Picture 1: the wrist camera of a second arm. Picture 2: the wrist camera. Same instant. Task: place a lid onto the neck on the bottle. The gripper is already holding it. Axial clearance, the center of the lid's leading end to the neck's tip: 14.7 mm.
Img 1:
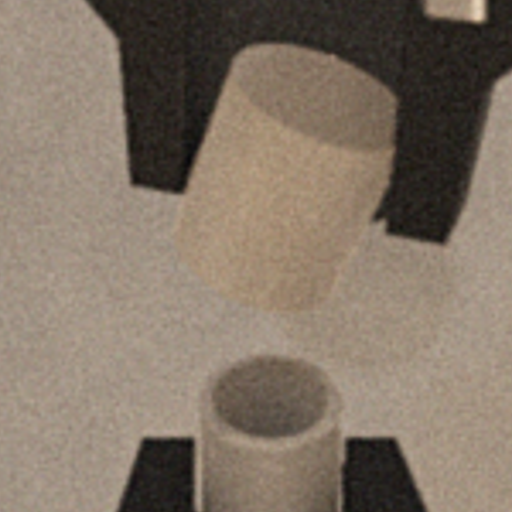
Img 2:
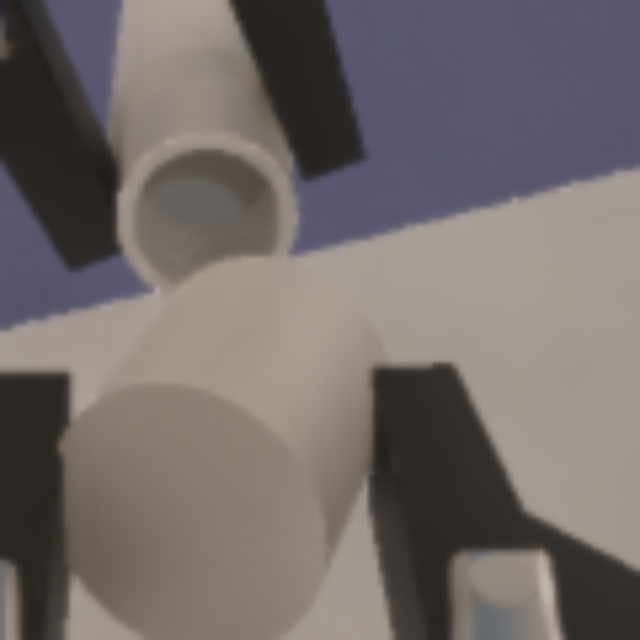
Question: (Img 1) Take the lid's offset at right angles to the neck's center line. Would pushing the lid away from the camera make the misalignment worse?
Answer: Yes

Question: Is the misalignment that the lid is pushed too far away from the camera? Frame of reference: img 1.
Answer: Yes
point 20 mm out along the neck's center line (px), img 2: [212, 306]

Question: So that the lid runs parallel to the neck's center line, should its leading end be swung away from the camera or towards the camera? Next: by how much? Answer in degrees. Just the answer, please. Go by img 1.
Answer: 5° towards

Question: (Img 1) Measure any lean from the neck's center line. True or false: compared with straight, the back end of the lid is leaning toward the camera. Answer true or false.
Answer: true
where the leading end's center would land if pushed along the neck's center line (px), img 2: [261, 303]
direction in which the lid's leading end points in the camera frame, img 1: [-0.32, 0.82, 0.47]
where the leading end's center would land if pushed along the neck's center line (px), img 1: [255, 346]
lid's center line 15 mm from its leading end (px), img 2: [220, 459]
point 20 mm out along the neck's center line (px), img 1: [272, 259]
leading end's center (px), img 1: [256, 252]
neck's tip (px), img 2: [207, 220]

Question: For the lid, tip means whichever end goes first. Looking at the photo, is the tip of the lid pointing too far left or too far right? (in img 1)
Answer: It's pointing too far left.
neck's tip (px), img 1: [270, 396]
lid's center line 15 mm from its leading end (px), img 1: [296, 157]

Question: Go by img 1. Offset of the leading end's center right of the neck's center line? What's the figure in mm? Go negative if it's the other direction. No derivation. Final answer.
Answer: -2.0

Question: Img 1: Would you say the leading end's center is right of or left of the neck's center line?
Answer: left
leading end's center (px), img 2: [270, 372]
